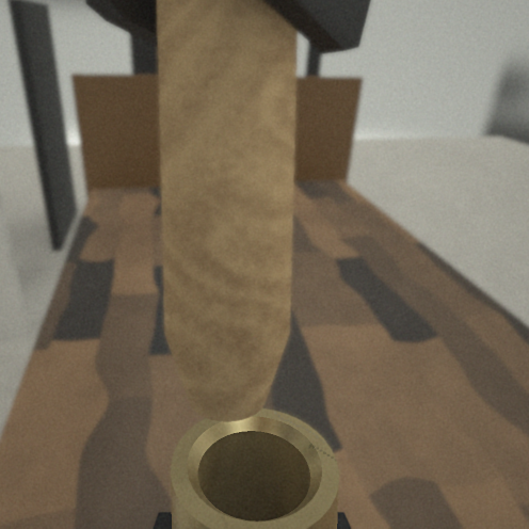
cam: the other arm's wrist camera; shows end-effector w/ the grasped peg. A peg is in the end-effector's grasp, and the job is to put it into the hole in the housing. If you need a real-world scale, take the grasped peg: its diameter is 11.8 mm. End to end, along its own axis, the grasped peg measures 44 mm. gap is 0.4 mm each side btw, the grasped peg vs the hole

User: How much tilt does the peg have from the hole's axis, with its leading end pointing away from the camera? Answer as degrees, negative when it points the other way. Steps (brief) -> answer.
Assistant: Leading end at (227, 395)
30 mm back along its center line: (227, 77)
If it were straight, that would be at (226, 77)
The difference has a component of 0.2 px away from the camera
At about 2.03 px/mm, that's 0.2 / 2.03 = 0.1 mm
Its rear end leans asin(0.1 / 30) = 0° that way
So: 0
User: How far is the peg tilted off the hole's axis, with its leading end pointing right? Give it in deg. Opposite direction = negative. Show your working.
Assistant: Leading end at (227, 395)
30 mm back along its center line: (227, 77)
If it were straight, that would be at (226, 77)
The difference has a component of 1.2 px right
At about 11.53 px/mm, that's 1.2 / 11.53 = 0.1 mm
Its rear end leans asin(0.1 / 30) = 0° that way
So: 0
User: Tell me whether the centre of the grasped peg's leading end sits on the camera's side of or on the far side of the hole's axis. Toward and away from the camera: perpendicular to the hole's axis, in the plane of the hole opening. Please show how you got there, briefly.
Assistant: Leading end at (227, 395), hole at (254, 460)
Gap along the axis ≈ 10.6 mm
Pushed straight in, it lands at (227, 490)
Its miss has a component of 30.7 px towards the camera
Scale that way ≈ 7.55 px/mm
Offset = 30.7 / 7.55 = 4.1 mm
So: camera's side
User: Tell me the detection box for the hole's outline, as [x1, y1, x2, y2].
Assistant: [197, 422, 310, 509]
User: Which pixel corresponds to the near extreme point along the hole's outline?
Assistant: (255, 510)
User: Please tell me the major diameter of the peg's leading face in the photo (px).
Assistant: 78 px
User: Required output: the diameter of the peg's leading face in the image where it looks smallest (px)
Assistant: 47 px
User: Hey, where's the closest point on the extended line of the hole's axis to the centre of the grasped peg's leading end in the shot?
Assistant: (254, 372)
